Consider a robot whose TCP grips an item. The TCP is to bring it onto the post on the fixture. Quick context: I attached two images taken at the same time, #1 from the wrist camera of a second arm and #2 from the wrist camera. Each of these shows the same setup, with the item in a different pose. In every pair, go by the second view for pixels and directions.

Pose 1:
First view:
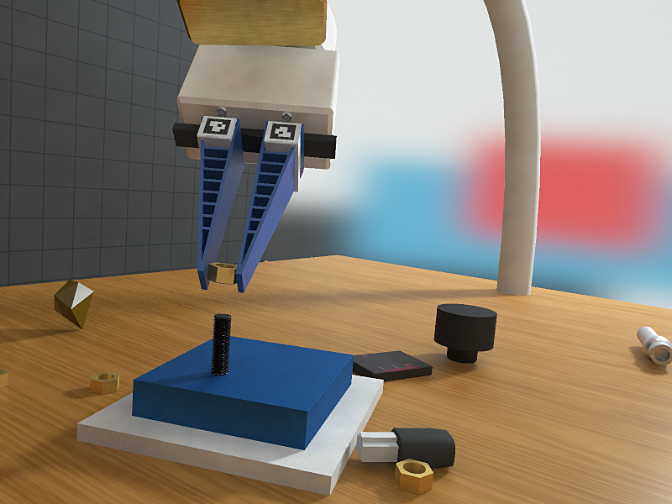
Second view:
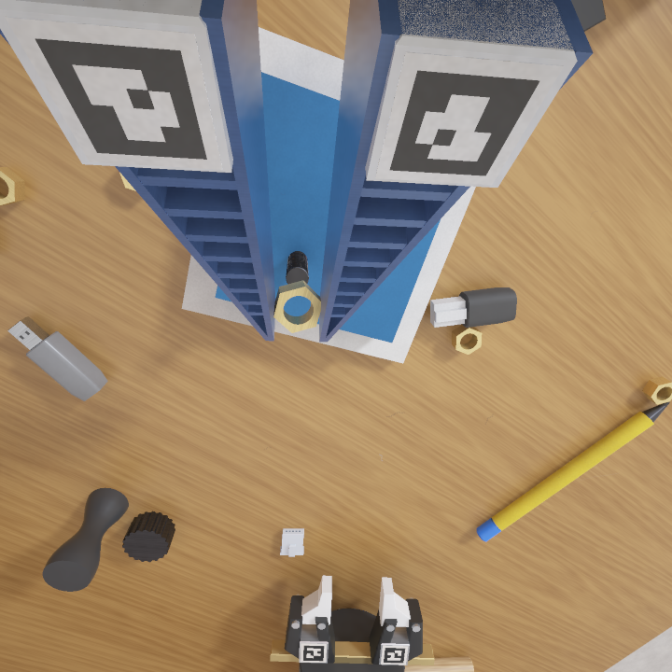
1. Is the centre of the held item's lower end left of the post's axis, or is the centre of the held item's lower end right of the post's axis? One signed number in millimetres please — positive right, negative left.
0.0
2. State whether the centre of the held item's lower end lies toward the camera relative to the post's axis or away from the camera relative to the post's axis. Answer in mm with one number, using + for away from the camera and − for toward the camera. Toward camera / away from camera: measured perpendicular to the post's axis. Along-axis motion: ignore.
3.2

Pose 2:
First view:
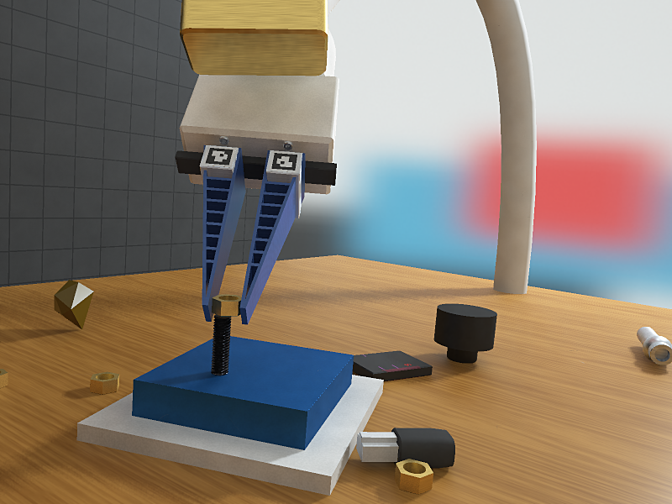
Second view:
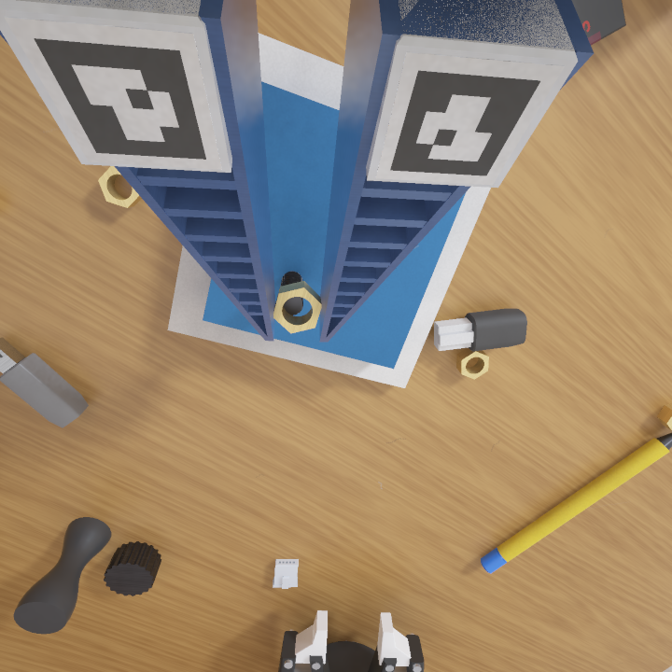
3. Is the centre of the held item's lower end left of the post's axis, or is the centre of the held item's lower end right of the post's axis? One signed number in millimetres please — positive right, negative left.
2.1
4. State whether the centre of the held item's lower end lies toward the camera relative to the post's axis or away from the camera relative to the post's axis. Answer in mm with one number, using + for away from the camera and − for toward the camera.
-0.9

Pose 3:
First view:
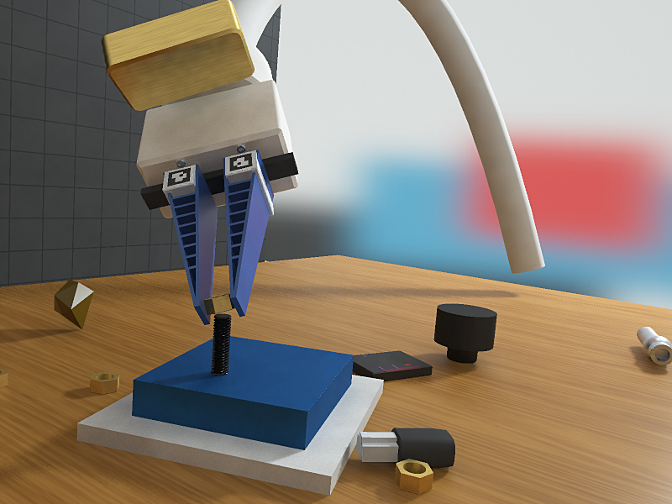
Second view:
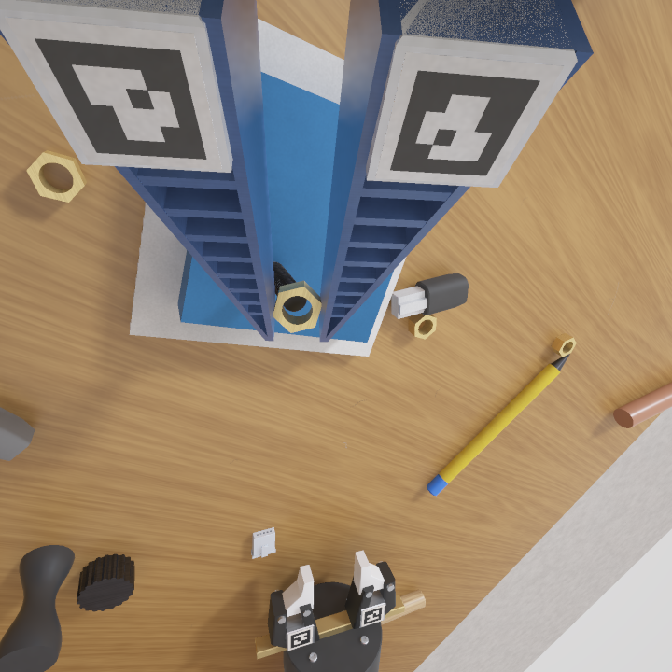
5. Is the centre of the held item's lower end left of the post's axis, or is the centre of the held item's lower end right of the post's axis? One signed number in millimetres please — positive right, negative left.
0.0
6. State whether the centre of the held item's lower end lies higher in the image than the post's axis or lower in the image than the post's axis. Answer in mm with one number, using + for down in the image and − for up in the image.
-0.2

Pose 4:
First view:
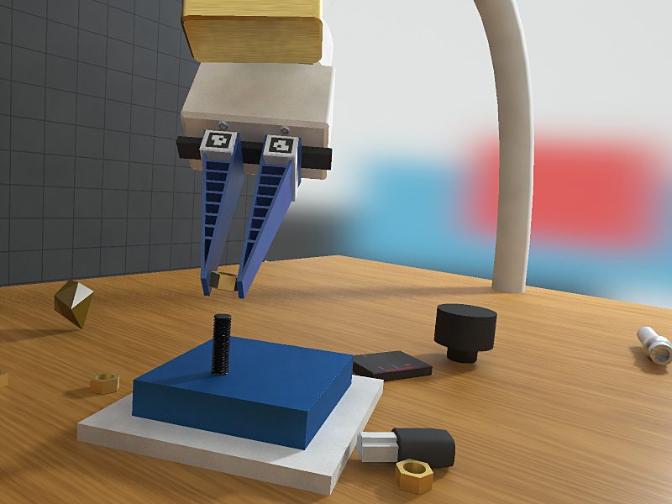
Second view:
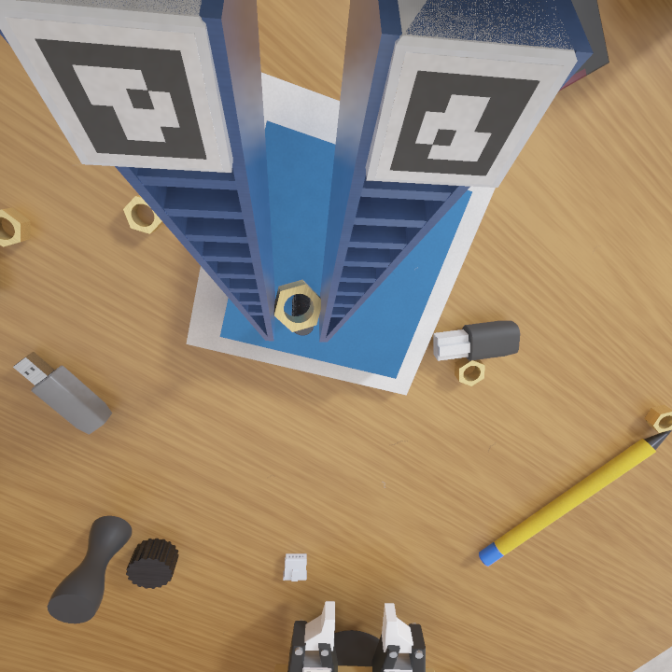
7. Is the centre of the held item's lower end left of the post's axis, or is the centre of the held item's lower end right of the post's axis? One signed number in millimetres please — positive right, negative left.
-2.1
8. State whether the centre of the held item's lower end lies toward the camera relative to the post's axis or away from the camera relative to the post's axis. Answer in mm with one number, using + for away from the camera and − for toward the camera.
-11.6

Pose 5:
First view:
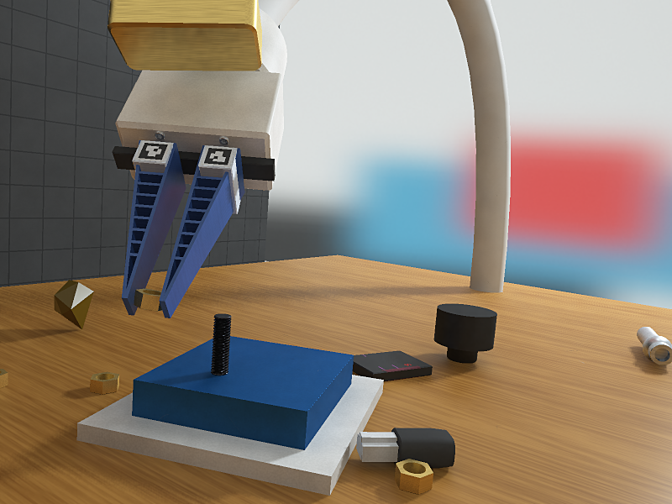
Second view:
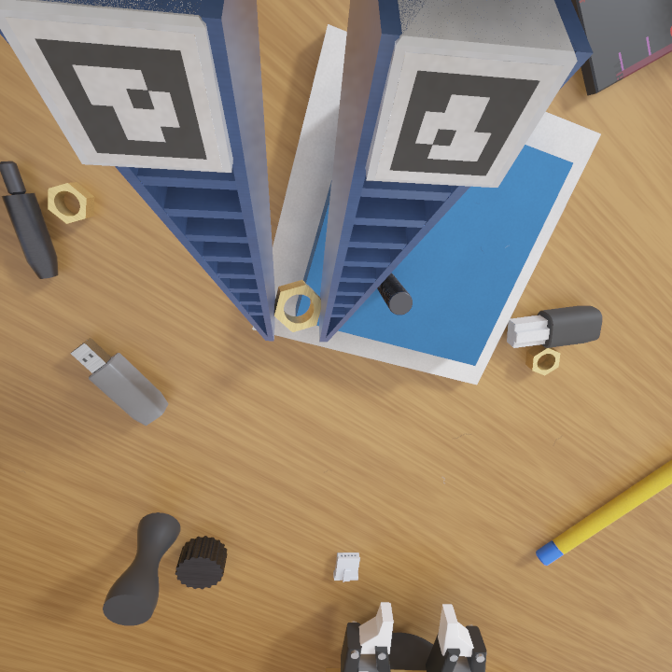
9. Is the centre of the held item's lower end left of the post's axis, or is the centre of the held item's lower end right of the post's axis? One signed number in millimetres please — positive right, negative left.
-30.6
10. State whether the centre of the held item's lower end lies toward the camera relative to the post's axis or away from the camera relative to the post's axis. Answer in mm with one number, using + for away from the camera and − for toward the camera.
-12.1
